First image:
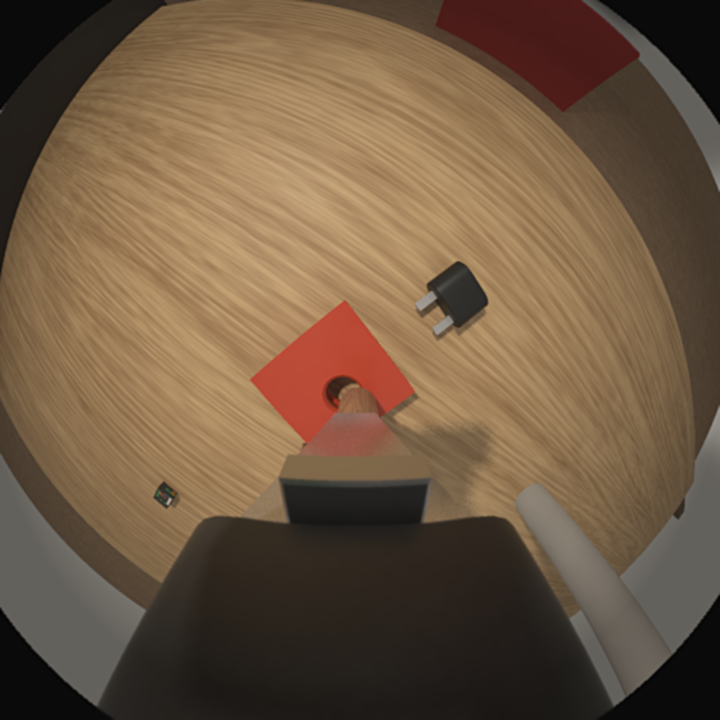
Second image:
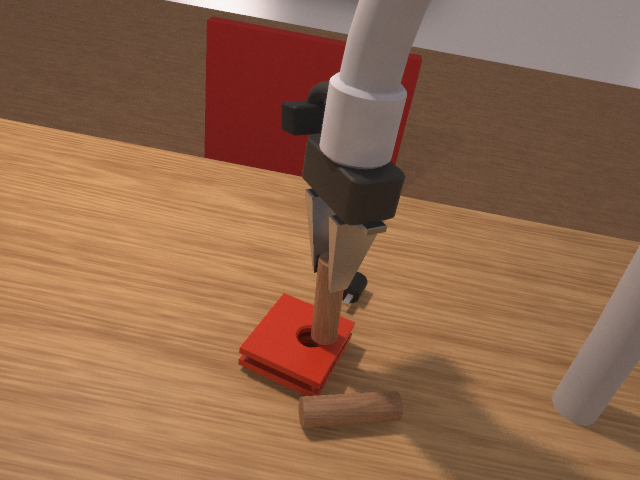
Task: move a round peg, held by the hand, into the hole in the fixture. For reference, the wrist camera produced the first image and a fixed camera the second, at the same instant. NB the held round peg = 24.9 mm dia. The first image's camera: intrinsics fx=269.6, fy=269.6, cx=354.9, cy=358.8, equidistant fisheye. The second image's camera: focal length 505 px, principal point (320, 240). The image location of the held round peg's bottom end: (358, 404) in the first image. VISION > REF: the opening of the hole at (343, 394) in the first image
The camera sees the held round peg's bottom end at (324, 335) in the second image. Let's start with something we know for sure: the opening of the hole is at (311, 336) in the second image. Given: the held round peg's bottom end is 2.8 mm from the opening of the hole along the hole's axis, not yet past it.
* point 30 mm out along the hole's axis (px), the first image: (341, 412)
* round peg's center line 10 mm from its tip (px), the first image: (357, 409)
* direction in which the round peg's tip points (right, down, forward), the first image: [0.02, -0.13, 0.99]
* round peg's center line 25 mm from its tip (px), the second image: (326, 315)
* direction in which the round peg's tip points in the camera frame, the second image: [-0.09, 0.85, 0.52]
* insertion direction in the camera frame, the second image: [-0.15, 0.81, 0.57]
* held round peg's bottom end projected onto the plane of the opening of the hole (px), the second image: (323, 337)
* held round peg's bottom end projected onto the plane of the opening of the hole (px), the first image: (358, 403)
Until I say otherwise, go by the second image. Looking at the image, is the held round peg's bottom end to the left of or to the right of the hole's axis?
right
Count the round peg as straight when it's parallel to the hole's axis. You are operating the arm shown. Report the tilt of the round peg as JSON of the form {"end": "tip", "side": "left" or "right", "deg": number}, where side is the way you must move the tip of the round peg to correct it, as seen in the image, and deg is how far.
{"end": "tip", "side": "left", "deg": 4.0}
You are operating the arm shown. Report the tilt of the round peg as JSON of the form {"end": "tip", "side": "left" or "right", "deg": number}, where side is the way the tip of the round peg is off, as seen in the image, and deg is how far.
{"end": "tip", "side": "right", "deg": 4.0}
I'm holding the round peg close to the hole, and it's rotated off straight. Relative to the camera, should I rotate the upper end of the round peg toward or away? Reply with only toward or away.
toward
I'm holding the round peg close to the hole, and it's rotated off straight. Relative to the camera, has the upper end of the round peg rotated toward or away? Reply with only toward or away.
away
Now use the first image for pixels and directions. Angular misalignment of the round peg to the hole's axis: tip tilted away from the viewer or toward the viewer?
away
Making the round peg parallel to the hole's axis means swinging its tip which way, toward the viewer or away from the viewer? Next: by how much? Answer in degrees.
toward, 4.9°
